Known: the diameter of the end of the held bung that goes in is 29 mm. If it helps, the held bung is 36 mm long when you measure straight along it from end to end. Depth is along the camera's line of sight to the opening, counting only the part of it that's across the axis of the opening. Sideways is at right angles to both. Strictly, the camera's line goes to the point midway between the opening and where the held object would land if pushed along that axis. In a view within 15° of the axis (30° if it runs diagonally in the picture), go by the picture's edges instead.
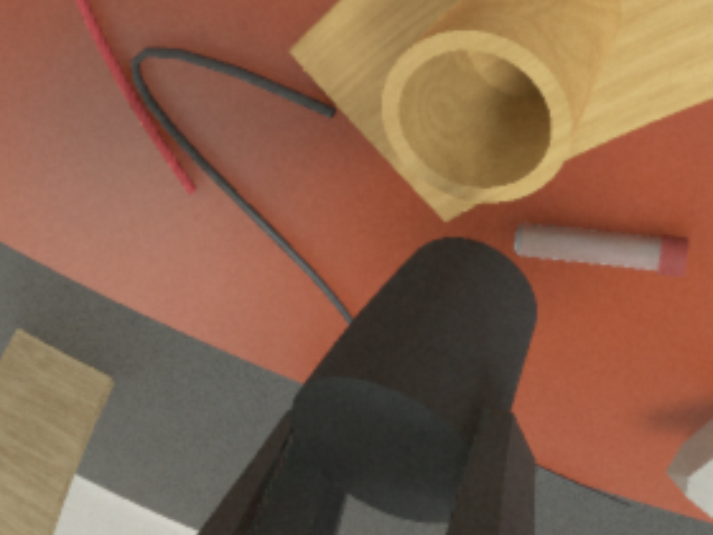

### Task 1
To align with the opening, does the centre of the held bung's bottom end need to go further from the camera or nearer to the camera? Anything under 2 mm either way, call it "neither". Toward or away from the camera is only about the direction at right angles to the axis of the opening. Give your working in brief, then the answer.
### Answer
Leading end at (467, 301), opening at (472, 123)
Gap along the axis ≈ 22.7 mm
Pushed straight in, it lands at (501, 217)
Its miss has a component of 72.2 px further from the camera
Scale that way ≈ 4.05 px/mm
Offset = 72.2 / 4.05 = 17.8 mm
Answer: nearer
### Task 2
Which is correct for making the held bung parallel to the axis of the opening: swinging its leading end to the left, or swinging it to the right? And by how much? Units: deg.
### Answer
left, 8°
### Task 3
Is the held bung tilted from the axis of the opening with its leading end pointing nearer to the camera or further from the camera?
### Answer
further
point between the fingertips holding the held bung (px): (404, 429)
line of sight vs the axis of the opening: 37°
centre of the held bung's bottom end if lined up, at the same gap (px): (425, 202)
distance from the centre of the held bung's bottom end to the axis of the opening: 22.4 mm
